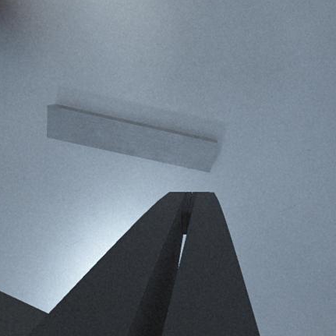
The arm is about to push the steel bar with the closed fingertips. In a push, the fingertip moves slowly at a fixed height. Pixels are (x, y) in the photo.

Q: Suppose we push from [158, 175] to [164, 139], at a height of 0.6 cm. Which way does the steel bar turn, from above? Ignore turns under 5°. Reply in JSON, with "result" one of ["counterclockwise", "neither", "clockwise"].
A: {"result": "counterclockwise"}
